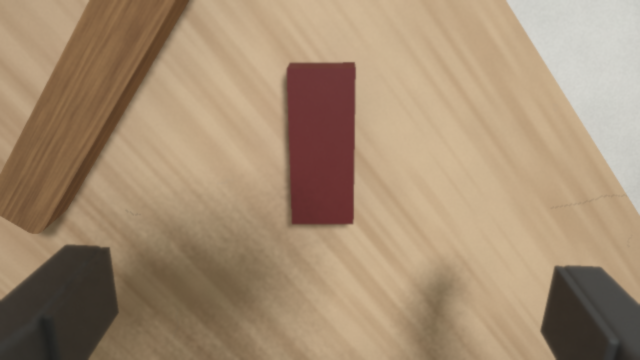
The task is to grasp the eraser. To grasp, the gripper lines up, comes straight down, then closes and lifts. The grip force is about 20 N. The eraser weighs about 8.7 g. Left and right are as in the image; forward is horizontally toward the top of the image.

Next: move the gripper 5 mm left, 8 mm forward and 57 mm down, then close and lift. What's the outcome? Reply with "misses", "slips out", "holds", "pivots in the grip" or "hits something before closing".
misses

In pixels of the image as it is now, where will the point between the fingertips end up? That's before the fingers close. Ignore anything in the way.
(316, 159)

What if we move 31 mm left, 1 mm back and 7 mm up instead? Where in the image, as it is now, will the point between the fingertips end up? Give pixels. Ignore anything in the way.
(169, 309)

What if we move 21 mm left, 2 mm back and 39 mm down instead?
(254, 214)

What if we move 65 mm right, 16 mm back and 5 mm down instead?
(622, 343)

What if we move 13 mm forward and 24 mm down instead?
(331, 186)

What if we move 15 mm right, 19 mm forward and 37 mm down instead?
(390, 147)

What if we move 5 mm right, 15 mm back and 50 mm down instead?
(349, 239)

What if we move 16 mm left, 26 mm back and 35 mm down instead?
(276, 295)
